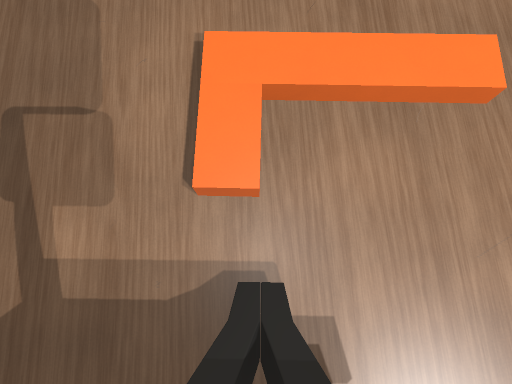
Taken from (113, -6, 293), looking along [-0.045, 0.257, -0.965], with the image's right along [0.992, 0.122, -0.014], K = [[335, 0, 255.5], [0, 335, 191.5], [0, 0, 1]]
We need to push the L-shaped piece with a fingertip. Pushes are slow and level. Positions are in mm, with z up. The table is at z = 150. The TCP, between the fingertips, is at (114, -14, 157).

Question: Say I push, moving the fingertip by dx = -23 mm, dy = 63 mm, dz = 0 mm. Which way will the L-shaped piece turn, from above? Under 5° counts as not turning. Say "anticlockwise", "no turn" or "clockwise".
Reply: clockwise

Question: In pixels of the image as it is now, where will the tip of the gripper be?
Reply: (225, 144)

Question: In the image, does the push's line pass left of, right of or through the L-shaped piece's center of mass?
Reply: Left of it
